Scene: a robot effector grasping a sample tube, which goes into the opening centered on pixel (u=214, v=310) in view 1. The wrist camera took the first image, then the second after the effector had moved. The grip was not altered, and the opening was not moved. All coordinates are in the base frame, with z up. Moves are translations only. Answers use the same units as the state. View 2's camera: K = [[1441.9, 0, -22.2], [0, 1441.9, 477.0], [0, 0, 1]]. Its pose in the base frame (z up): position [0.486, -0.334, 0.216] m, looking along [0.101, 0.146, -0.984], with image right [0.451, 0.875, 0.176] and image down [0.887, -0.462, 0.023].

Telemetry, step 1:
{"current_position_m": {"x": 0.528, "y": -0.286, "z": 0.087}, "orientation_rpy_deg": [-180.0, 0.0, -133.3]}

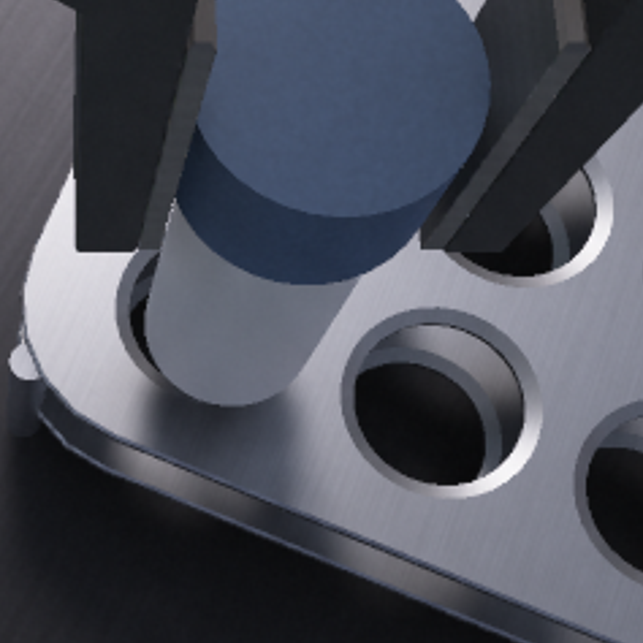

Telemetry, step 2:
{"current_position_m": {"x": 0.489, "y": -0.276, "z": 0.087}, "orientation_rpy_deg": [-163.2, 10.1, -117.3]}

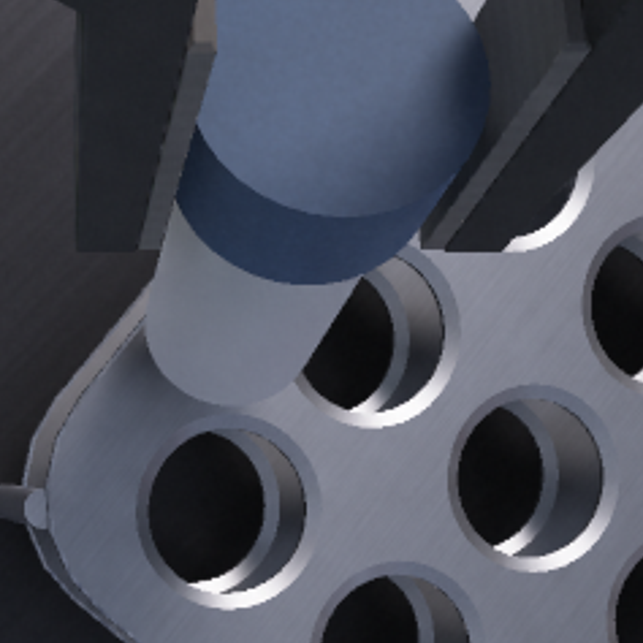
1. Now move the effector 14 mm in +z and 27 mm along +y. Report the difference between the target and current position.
{"x": 0.000, "y": 0.027, "z": 0.014}

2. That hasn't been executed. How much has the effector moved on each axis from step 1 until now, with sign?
{"x": -0.039, "y": 0.010, "z": 0.000}
